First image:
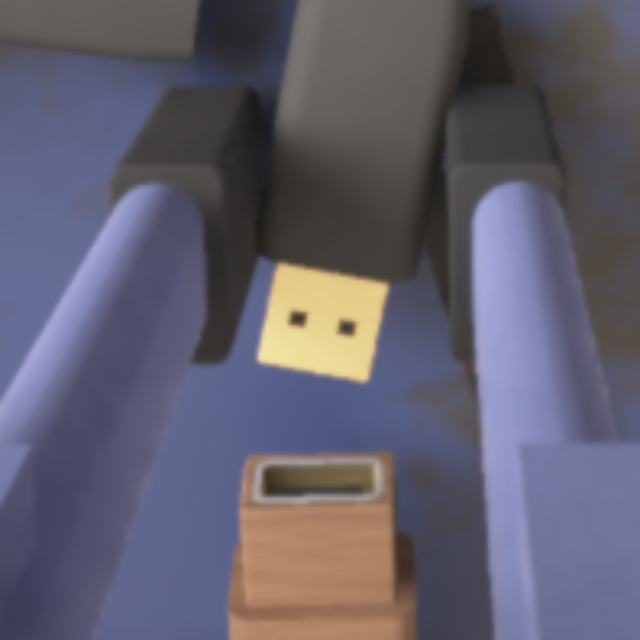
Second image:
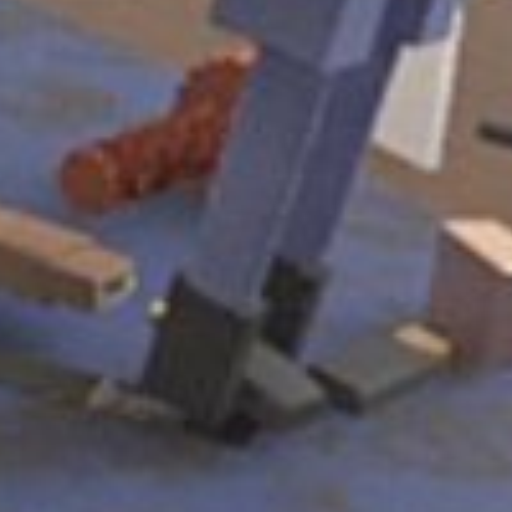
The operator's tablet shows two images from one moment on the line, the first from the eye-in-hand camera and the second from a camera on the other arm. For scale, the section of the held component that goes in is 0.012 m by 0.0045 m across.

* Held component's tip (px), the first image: (313, 363)
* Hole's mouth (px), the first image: (318, 479)
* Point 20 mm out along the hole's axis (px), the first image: (311, 325)
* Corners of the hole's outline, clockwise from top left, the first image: (263, 465), (376, 462), (375, 494), (259, 497)
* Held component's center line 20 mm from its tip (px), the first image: (348, 189)
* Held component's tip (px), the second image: (165, 309)
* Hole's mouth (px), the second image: (113, 287)
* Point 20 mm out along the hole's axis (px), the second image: (185, 313)
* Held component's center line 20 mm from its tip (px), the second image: (226, 355)
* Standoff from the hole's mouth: 14.7 mm
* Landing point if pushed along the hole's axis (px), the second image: (113, 290)
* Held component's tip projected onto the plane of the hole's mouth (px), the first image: (318, 475)
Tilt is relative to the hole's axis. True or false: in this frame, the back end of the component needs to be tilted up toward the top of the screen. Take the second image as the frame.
True
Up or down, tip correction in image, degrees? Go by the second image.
Down 14°
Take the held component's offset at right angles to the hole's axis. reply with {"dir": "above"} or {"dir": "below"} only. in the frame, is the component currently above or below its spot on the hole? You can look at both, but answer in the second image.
{"dir": "below"}
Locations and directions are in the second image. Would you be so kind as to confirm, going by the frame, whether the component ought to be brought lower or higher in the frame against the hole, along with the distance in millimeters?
Higher, 0.7 mm
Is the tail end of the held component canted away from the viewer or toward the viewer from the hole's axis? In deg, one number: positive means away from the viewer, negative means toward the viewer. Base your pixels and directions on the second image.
-7
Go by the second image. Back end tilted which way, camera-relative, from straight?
Toward the camera.
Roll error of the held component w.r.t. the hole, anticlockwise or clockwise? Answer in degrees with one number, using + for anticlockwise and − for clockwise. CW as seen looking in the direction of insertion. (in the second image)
-2
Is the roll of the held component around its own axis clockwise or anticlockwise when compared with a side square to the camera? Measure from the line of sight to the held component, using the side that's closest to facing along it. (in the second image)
Anticlockwise
